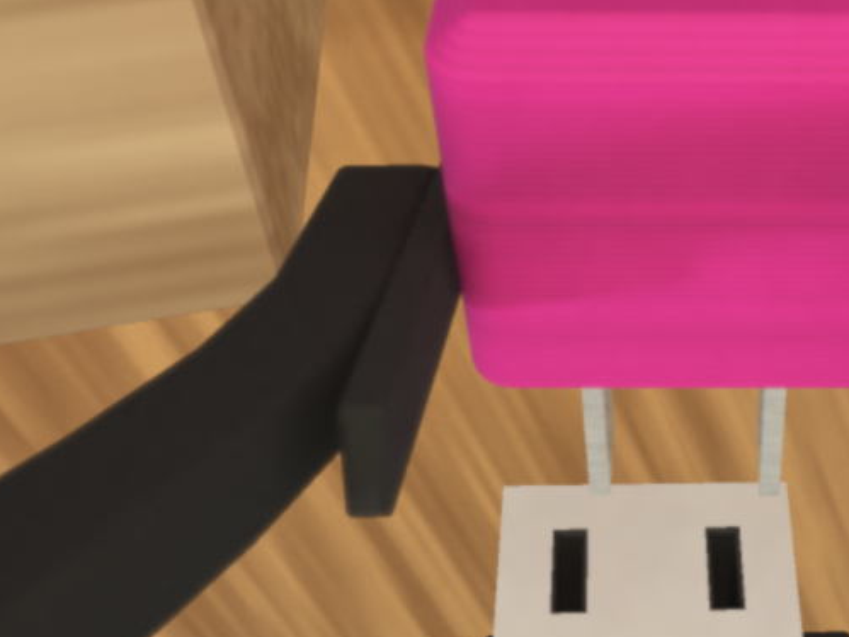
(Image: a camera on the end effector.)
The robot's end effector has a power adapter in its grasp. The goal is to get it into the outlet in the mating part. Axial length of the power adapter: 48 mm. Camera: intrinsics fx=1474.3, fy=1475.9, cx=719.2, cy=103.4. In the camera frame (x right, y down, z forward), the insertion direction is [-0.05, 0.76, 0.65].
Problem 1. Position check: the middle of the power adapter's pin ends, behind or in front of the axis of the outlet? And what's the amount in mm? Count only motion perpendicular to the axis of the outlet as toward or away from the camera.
1.2 mm behind

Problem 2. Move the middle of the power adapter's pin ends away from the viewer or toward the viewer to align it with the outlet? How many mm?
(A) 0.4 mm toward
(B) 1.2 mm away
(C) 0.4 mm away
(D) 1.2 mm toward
D

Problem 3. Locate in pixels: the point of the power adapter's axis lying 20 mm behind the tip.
[683, 290]

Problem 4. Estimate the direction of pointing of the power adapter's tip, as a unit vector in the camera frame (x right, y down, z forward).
[-0.01, 0.75, 0.66]

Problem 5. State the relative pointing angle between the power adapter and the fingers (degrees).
68

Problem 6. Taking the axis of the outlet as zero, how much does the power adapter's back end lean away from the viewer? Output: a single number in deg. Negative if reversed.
-1

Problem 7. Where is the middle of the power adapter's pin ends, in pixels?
[685, 463]

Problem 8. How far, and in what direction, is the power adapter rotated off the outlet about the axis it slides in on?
3 degrees clockwise

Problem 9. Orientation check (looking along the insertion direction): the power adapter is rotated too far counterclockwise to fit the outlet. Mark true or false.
False

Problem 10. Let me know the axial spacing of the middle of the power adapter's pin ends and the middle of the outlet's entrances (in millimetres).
12.8

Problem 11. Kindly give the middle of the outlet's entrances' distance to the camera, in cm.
12.7 cm

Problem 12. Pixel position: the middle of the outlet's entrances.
[647, 568]

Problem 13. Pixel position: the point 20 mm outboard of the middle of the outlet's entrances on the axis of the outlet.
[653, 416]

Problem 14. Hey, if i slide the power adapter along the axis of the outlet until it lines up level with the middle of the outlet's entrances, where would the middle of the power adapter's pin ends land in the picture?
[679, 557]

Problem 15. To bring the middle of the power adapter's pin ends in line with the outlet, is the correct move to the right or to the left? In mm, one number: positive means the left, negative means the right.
2.6

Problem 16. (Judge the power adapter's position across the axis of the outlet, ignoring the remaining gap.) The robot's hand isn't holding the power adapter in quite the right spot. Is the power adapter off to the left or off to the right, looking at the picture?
It's off to the right.

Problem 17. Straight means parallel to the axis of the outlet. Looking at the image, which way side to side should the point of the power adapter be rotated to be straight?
Left

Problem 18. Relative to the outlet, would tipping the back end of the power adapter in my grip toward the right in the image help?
Yes
